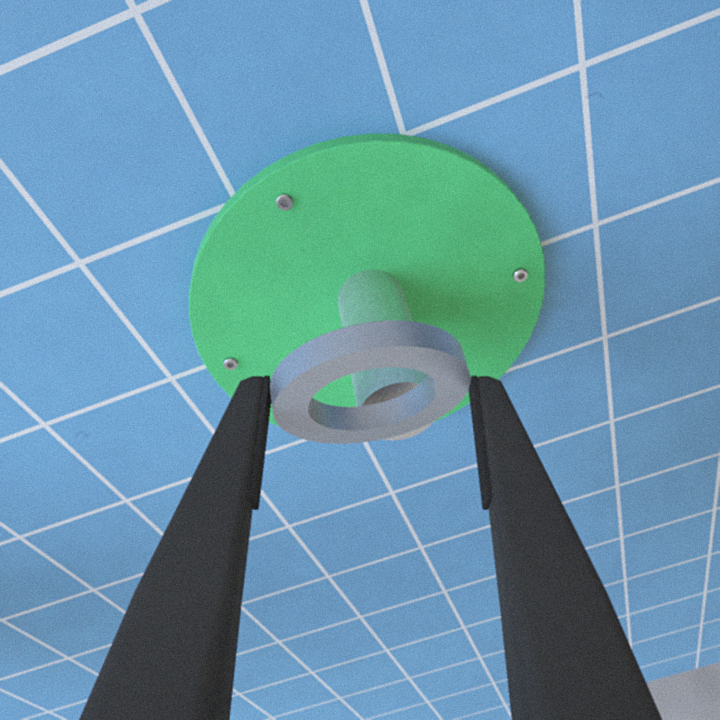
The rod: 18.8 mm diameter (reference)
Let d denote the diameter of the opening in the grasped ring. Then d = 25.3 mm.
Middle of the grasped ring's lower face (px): x=368, y=376
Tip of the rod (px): x=399, y=412
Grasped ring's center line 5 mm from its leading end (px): x=372, y=398
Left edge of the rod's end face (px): x=359, y=421
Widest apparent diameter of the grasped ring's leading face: 196 px
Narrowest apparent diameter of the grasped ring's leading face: 95 px
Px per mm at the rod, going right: 4.3
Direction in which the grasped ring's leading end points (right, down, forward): [-0.17, -0.85, 0.49]
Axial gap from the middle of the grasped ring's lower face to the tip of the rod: 8 mm
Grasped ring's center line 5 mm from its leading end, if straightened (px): x=371, y=393
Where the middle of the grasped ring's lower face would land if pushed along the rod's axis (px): x=362, y=350

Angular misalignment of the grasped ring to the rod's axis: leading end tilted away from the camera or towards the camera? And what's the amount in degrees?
Towards, 18.6°

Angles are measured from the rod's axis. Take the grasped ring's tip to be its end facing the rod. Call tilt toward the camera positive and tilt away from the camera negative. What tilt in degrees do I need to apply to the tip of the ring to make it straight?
-18.6°

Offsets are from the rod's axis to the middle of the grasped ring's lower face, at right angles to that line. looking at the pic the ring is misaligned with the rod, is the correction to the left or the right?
to the right

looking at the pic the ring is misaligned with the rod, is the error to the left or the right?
to the left

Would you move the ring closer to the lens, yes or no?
No

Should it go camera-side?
No.
